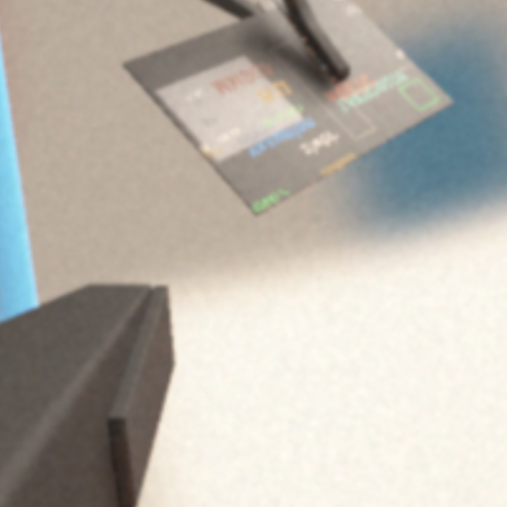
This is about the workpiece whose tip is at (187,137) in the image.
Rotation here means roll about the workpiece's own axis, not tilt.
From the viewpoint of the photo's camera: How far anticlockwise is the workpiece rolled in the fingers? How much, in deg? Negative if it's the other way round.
9
